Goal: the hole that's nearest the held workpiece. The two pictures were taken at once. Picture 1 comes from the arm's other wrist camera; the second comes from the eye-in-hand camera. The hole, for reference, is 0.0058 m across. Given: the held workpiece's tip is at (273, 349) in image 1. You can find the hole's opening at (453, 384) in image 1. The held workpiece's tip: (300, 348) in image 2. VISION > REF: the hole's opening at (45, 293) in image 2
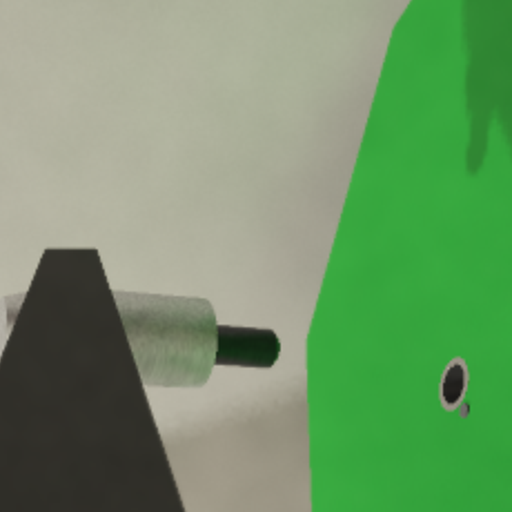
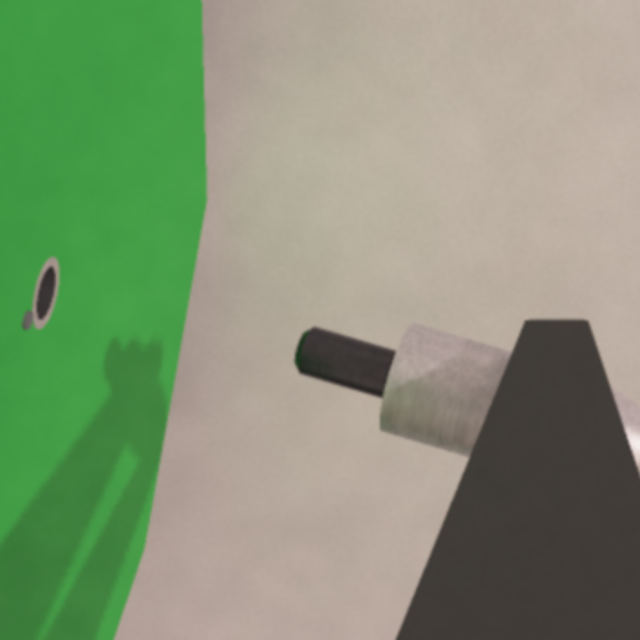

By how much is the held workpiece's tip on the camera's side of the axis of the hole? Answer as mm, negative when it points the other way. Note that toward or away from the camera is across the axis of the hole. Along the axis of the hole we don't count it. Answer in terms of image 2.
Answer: -0.1
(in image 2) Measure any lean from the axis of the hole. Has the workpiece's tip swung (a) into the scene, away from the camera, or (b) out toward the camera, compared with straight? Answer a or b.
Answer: a
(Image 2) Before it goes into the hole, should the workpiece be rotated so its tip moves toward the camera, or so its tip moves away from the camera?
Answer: It should be rotated so its tip moves toward the camera.
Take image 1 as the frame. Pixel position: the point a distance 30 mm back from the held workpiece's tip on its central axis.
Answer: (63, 332)
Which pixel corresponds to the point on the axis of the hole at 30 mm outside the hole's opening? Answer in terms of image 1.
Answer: (253, 345)
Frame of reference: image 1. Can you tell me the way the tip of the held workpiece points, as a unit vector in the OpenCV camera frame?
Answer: [0.96, 0.07, 0.28]
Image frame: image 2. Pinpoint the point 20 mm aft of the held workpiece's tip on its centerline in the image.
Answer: (477, 400)
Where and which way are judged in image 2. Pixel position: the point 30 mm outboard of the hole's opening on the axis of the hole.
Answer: (328, 354)
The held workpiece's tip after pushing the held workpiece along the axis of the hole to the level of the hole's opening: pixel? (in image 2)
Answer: (46, 292)
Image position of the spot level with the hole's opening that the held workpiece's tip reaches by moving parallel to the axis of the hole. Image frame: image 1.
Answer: (453, 383)
